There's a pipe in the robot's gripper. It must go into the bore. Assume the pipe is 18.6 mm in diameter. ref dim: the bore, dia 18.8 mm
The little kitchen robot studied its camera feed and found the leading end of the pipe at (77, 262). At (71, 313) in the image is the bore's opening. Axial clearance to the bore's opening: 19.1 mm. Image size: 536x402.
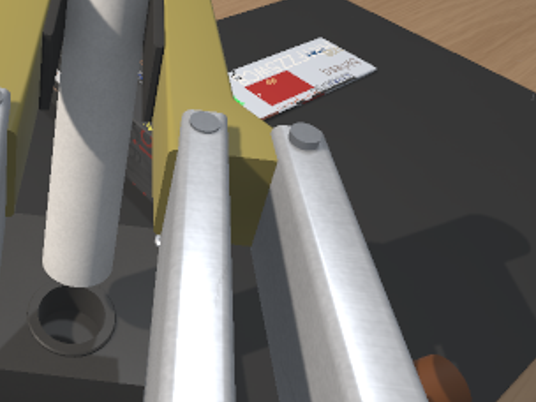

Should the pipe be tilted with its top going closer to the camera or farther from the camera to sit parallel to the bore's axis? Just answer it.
Closer
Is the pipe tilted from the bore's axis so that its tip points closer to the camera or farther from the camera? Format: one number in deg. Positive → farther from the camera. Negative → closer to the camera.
-10
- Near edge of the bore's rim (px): (68, 343)
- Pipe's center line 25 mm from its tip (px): (86, 180)
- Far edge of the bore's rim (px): (74, 285)
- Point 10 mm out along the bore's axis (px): (74, 288)
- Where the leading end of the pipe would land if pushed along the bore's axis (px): (72, 310)
